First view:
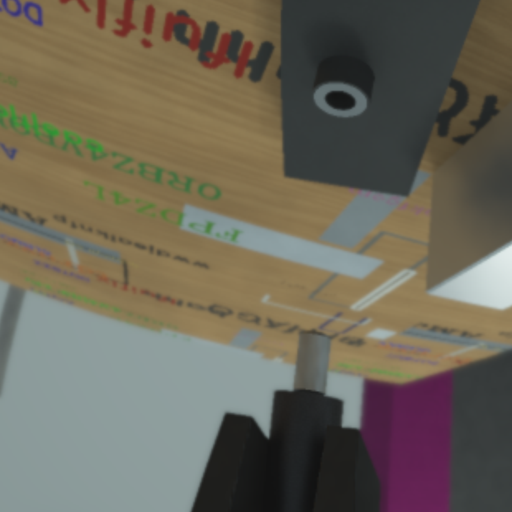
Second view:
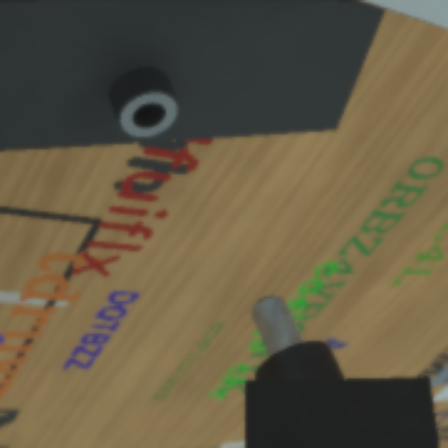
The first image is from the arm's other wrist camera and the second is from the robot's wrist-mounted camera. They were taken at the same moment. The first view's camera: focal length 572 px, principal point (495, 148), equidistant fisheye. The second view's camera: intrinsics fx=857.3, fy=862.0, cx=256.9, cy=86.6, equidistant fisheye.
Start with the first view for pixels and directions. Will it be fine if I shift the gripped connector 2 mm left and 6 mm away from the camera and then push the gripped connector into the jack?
No. That move goes the wrong way. Shift the gripped connector 2 mm left and 6 mm towards the camera. Then push it straight in.
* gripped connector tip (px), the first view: (315, 333)
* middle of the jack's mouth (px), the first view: (340, 100)
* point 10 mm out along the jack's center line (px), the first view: (331, 142)
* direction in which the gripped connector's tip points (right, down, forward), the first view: [0.01, -0.84, 0.55]
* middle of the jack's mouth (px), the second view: (149, 115)
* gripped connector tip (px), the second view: (266, 303)
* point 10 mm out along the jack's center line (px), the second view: (163, 154)
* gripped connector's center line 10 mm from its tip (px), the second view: (290, 358)
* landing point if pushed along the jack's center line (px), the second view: (183, 105)
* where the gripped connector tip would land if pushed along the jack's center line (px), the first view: (348, 120)

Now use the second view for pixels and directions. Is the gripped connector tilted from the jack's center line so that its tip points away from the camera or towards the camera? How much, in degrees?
0°

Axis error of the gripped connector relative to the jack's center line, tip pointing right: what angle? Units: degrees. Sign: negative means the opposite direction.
-1
